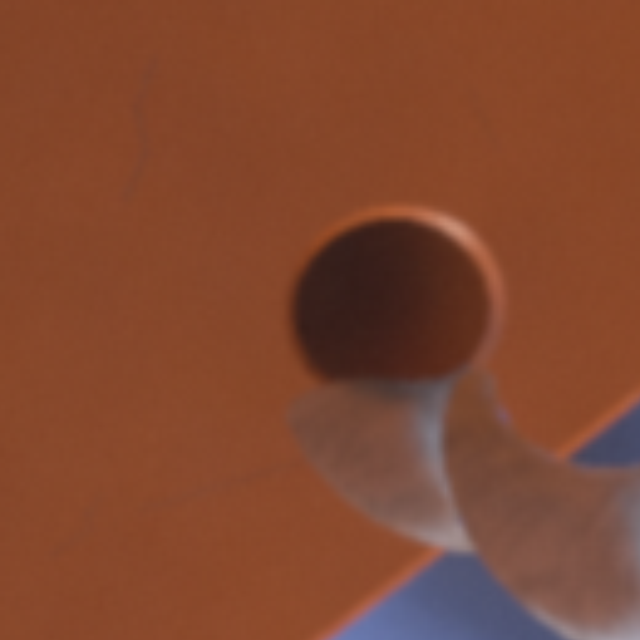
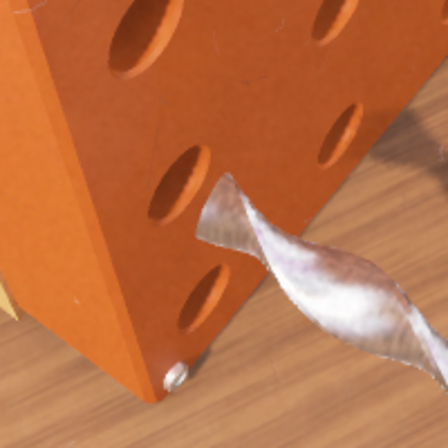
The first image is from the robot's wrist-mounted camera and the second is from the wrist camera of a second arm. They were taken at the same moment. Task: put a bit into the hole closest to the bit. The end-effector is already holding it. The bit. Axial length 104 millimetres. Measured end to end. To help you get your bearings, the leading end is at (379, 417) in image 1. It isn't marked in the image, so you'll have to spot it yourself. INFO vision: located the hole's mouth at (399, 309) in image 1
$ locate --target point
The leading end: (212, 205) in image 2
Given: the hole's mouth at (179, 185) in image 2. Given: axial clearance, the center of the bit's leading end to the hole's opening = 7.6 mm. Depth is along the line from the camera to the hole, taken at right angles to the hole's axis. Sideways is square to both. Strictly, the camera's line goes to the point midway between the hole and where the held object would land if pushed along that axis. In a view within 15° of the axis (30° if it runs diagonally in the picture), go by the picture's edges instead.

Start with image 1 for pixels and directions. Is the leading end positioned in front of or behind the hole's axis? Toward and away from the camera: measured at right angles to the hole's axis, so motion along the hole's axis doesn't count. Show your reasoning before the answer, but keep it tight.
Image 1: leading end at (379, 417), hole at (399, 309)
Image 2: leading end at (212, 205), hole at (179, 185)
Let g be the gap along the axis, d the offset away from image 1's camera, and s the offset downward in image 1
s ≈ 6.1 mm
In image 1 it looks 1.5 mm out along the axis: 0.35 g + 0.93 d - 0.06 s = 1.5
In image 2 it looks 4.7 mm out along the axis: 0.93 g + 0.04 d - 0.38 s = 4.7
Solving: g = 7.6 mm, d = -0.8 mm
So: in front

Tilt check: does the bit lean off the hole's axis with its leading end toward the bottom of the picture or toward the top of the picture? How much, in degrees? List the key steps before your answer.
Leading end at (379, 417)
30 mm back along its center line: (607, 533)
If it were straight, that would be at (607, 534)
The difference has a component of 1.1 px toward the top of the picture
At about 22.0 px/mm, that's 1.1 / 22.0 = 0.0 mm
Its tail end leans asin(0.0 / 30) = 0° that way
So: 0 degrees
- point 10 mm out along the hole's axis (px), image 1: (462, 335)
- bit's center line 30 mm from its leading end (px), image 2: (416, 342)
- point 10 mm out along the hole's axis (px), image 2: (240, 226)
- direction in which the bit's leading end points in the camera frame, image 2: [-0.79, -0.48, 0.40]
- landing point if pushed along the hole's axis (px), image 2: (165, 173)
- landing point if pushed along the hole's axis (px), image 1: (334, 394)
